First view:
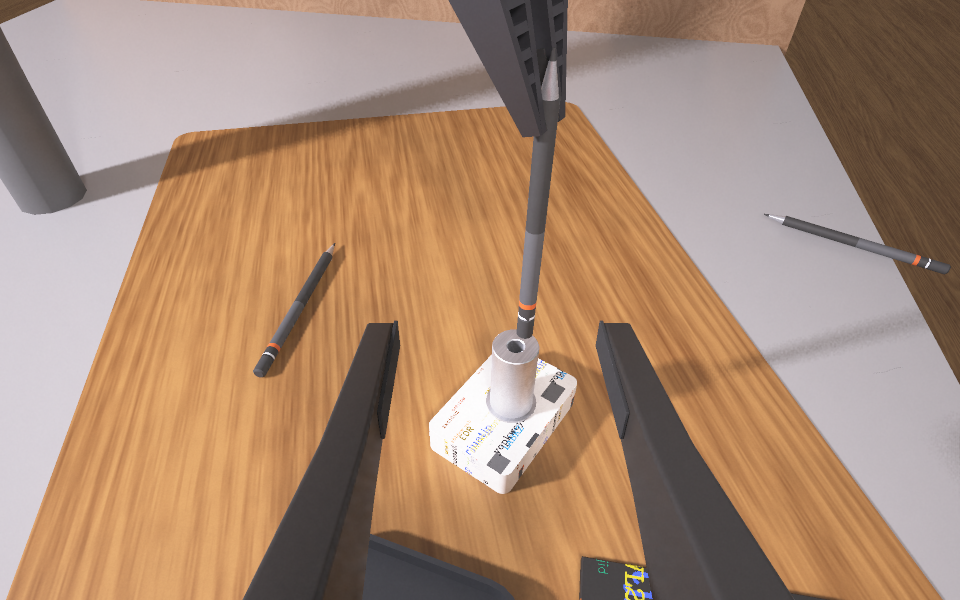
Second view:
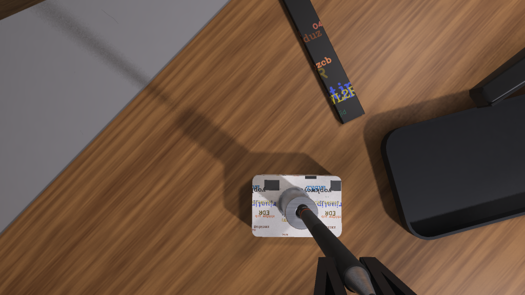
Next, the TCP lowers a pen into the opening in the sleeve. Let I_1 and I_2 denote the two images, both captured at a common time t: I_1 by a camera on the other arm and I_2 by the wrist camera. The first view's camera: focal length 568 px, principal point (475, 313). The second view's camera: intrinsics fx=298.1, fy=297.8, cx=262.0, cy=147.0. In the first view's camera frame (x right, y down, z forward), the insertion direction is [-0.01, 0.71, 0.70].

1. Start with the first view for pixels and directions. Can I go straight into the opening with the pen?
Not yet. Shift the pen 0.35 cm left and 0.11 cm away from the camera. Then guide it straight in.
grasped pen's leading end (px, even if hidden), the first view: (524, 334)
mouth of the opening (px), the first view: (515, 345)
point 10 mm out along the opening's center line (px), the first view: (517, 331)
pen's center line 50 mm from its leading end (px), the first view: (533, 247)
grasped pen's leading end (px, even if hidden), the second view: (302, 209)
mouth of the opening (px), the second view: (301, 212)
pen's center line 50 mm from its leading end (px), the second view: (316, 227)
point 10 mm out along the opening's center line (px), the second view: (303, 215)
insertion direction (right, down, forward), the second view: [0.00, 0.04, 1.00]
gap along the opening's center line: 0.95 cm
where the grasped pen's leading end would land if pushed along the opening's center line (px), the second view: (300, 207)
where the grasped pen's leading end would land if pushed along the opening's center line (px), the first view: (523, 348)
